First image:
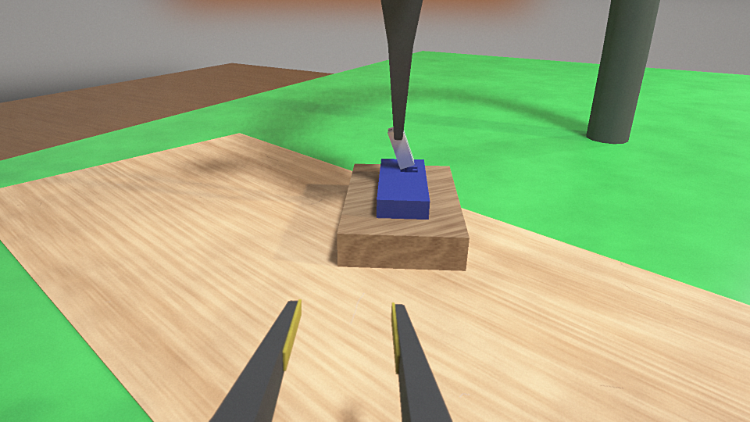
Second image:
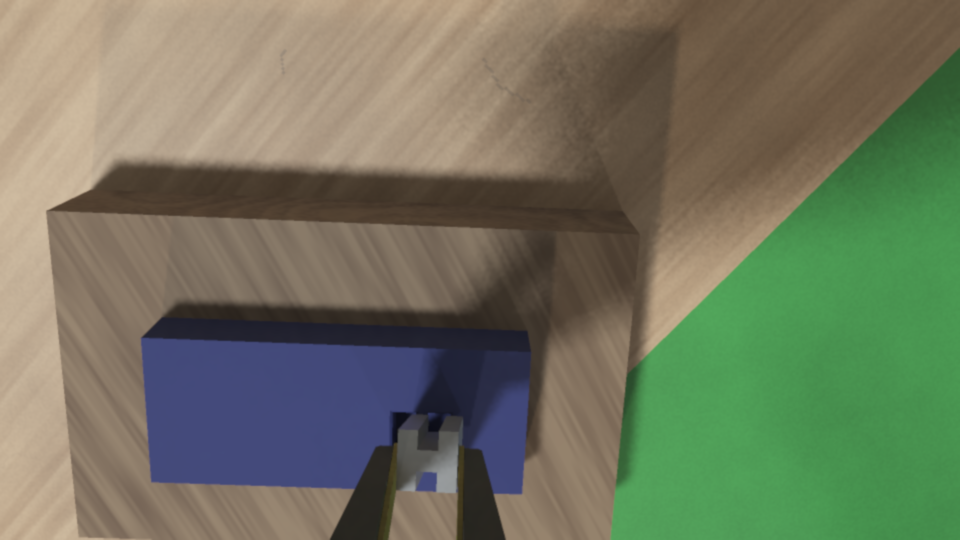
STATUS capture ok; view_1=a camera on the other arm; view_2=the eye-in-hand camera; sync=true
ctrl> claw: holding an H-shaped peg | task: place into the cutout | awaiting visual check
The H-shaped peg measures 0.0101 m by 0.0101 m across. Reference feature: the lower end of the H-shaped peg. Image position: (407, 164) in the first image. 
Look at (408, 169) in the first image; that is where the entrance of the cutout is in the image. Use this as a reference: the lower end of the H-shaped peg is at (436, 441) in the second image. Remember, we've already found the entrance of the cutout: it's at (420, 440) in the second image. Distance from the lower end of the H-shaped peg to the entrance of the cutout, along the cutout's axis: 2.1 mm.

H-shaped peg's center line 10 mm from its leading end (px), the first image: (402, 151)
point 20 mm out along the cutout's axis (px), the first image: (409, 140)
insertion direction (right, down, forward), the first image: [-0.01, 0.91, 0.42]
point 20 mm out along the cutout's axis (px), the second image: (414, 492)
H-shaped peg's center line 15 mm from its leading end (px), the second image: (431, 451)
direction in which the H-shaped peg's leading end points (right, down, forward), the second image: [0.01, 0.06, 1.00]
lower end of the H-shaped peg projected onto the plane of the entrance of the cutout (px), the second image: (436, 436)
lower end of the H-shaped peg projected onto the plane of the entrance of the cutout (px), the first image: (407, 167)
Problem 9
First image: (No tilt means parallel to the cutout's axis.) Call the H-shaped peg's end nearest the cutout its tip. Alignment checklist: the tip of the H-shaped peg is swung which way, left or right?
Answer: right
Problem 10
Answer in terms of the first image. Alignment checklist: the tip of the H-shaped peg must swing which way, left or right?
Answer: left
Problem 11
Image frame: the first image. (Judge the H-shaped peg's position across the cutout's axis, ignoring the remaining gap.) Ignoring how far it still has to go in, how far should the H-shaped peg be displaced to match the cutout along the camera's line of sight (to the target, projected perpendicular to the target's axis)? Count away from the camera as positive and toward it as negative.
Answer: -3 mm
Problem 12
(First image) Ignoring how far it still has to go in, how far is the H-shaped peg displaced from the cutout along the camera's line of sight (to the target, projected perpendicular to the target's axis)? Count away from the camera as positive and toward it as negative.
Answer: +3 mm
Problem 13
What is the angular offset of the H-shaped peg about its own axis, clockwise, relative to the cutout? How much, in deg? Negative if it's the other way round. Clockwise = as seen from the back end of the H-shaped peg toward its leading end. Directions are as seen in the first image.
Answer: 0
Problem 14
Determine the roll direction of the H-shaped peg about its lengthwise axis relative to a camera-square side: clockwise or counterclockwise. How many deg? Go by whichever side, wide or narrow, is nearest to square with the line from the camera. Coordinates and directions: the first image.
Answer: Hard to tell from this view: probably between 22° clockwise and 10° counterclockwise. I'd look again from closer, or from another side.
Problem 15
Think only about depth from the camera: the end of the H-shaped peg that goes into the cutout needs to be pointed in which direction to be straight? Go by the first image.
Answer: Toward the camera
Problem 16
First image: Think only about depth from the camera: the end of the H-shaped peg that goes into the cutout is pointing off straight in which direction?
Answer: Away from the camera
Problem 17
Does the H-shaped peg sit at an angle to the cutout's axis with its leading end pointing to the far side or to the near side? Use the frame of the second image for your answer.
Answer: far side
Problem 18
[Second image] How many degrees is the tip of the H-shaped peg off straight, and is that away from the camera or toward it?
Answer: 20°, away from the camera
